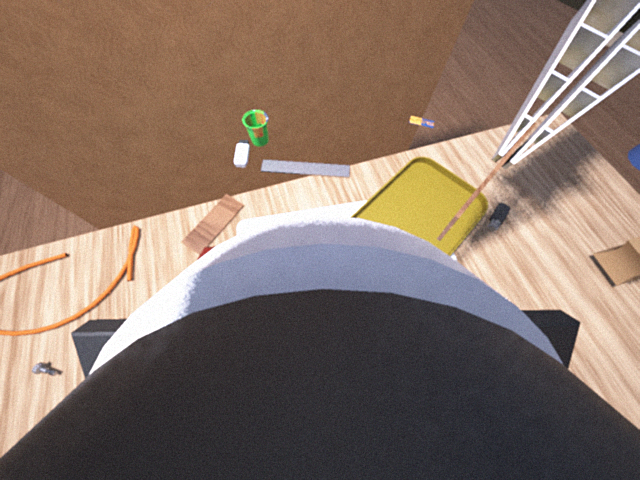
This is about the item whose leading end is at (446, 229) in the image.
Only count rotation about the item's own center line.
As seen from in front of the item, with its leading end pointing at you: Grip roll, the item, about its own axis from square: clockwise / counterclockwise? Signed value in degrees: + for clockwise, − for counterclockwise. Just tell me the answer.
-7
